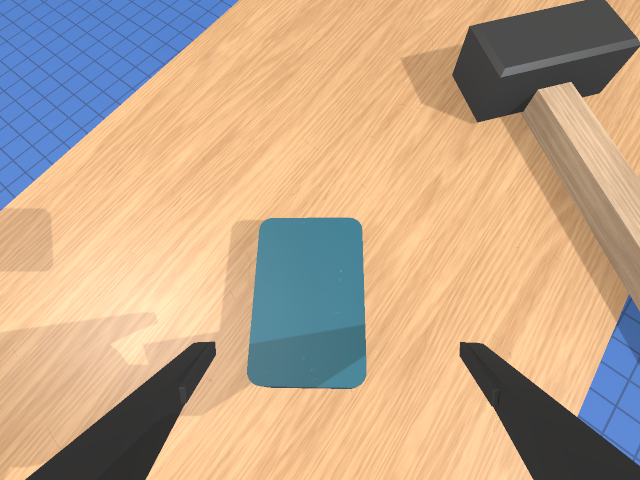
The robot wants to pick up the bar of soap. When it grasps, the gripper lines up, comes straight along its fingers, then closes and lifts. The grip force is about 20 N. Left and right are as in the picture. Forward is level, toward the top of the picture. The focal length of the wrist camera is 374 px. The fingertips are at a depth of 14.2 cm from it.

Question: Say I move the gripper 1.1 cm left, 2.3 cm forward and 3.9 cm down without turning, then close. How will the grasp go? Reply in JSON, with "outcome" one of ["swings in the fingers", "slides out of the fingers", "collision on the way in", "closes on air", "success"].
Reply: {"outcome": "success"}

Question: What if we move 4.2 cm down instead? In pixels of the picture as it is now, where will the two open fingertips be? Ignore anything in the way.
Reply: (241, 358) and (432, 359)

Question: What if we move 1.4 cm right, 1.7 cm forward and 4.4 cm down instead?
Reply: (271, 324) and (455, 324)
